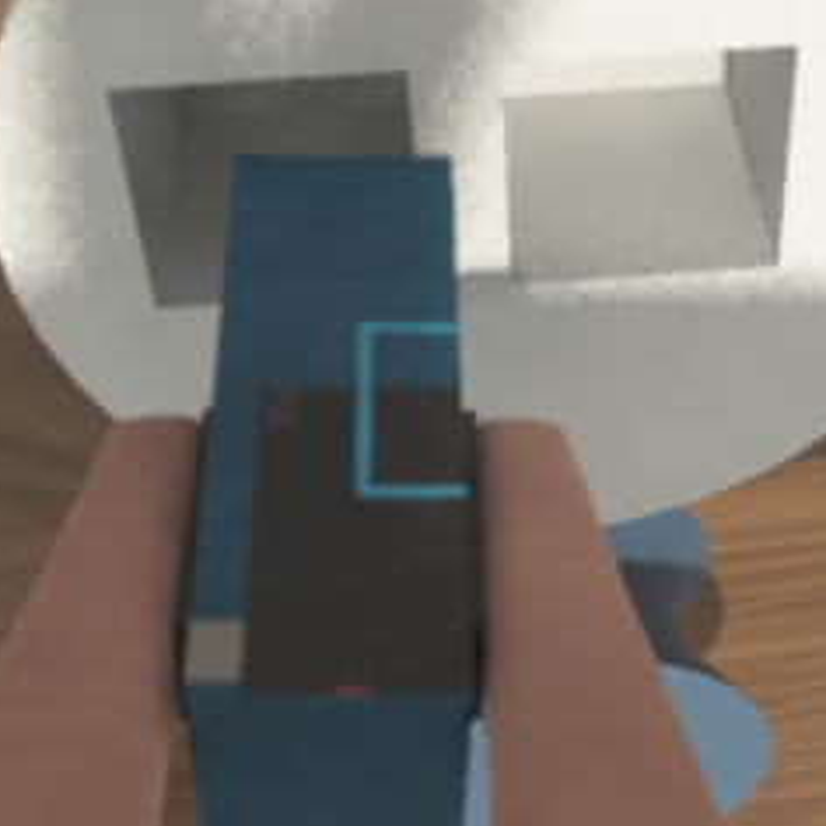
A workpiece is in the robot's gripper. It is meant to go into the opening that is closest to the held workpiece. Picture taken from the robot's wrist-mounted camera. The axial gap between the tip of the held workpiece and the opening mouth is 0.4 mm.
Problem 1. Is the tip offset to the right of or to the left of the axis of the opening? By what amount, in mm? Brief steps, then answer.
Tip at [345, 231], opening at [274, 195]
Gap along the axis ≈ 0.4 mm
Pushed straight in, it lands at [345, 228]
Its miss has a component of 71.0 px to the right
Scale that way ≈ 12.5 px/mm
Offset = 71.0 / 12.5 = 5.7 mm
Final answer: right, 5.7 mm
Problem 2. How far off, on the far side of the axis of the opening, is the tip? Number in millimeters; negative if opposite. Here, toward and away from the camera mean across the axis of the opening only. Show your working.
Tip at [345, 231], opening at [274, 195]
Gap along the axis ≈ 0.4 mm
Pushed straight in, it lands at [345, 228]
Its miss has a component of 30.5 px further from the camera
Scale that way ≈ 9.52 px/mm
Offset = 30.5 / 9.52 = 3.2 mm
Final answer: 3.2
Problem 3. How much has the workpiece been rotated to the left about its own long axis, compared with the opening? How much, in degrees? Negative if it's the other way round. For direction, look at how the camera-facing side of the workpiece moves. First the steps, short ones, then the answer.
Across its tip, its midline runs from [247, 230] to [442, 232]
Matched to the opening, that would run from [248, 237] to [442, 226]
So it's rolled about 5° to the right
Final answer: -5
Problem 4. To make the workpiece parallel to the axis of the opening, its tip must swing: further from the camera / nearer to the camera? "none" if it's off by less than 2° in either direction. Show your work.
Tip at [345, 231]
50 mm back along its center line: [331, 777]
If it were straight, that would be at [344, 767]
The difference has a component of 9.9 px further from the camera
At about 9.17 px/mm, that's 9.9 / 9.17 = 1.1 mm
Its rear end leans asin(1.1 / 50) = 1° that way, so its tip points nearer to the camera
Final answer: none
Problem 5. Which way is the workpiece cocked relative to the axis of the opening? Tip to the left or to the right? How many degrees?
right, 1°
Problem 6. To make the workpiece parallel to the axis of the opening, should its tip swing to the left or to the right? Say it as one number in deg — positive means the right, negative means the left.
-1
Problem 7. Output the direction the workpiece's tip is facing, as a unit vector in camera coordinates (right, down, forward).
[-0.05, -0.69, 0.72]
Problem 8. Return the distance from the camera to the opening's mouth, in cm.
14.6 cm
